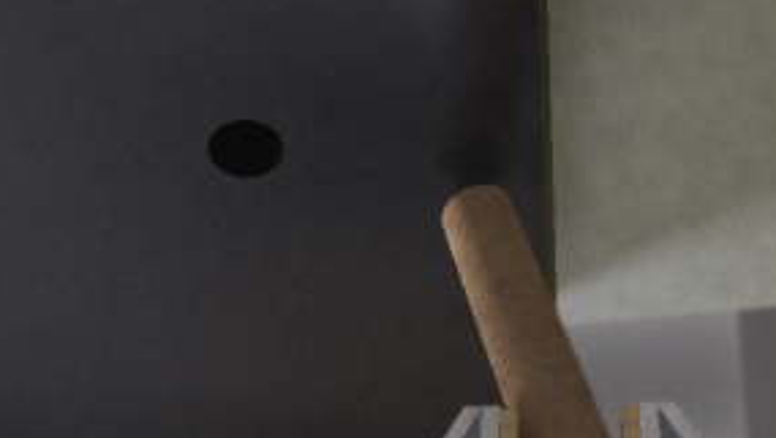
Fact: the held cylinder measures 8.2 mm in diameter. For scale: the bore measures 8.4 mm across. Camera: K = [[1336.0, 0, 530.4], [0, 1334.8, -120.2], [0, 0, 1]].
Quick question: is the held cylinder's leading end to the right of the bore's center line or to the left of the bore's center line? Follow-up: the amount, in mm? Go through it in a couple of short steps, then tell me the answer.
Tip at (475, 209), bore at (246, 149)
Gap along the axis ≈ 3.6 mm
Pushed straight in, it lands at (474, 188)
Its miss has a component of 229.3 px to the right
Scale that way ≈ 8.84 px/mm
Offset = 229.3 / 8.84 = 25.9 mm
Final answer: 25.9 mm right

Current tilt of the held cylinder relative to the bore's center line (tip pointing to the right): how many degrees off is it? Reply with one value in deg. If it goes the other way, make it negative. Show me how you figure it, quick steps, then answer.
Tip at (475, 209)
30 mm back along its center line: (557, 423)
If it were straight, that would be at (491, 433)
The difference has a component of 66.4 px to the right
At about 10.49 px/mm, that's 66.4 / 10.49 = 6.3 mm
Its rear end leans asin(6.3 / 30) = 12° that way, so its tip points to the left
Final answer: -12

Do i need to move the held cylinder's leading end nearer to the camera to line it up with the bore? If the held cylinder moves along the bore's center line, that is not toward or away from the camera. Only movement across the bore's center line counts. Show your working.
Tip at (475, 209), bore at (246, 149)
Gap along the axis ≈ 3.6 mm
Pushed straight in, it lands at (474, 188)
Its miss has a component of 37.0 px further from the camera
Scale that way ≈ 6.72 px/mm
Offset = 37.0 / 6.72 = 5.5 mm
Final answer: yes

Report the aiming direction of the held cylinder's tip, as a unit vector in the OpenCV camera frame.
[-0.30, -0.47, 0.83]

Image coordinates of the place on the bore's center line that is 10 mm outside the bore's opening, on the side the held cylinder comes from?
(236, 212)

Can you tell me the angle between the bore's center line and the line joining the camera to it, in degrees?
41

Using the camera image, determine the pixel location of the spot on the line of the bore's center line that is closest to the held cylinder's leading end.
(242, 170)
